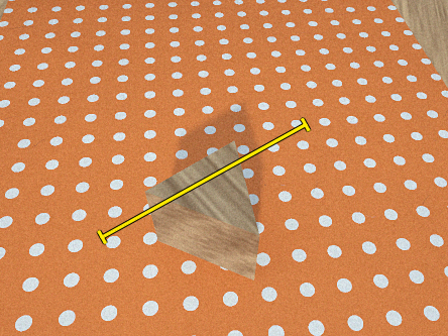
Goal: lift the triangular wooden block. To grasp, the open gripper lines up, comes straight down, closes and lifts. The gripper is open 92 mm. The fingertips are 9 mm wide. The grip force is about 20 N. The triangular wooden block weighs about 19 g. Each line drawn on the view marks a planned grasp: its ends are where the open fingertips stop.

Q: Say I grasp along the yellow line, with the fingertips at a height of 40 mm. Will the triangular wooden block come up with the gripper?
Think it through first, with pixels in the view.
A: Open fingertips: (102, 237) and (305, 124)
Way in: clear.
Between the pads: nothing. They close 3 mm short of it.
Answer: No.
